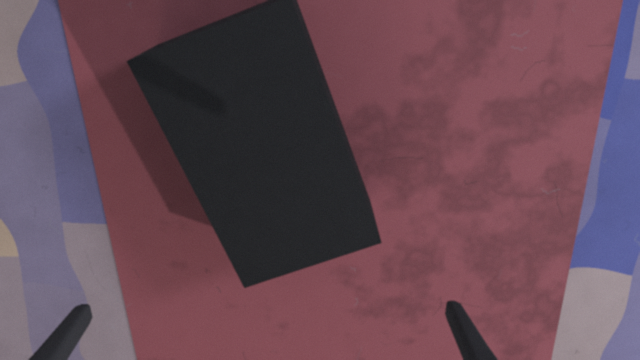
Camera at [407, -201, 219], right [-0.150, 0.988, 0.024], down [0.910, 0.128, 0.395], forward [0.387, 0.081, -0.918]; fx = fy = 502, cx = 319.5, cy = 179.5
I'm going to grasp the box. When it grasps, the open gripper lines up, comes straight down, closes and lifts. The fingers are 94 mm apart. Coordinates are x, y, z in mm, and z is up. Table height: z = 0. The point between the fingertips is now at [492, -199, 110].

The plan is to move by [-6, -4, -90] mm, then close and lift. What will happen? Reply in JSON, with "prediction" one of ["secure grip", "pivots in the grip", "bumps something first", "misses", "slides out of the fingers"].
{"prediction": "secure grip"}

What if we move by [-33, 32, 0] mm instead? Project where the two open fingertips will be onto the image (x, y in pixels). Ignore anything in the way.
[222, 214] and [603, 213]
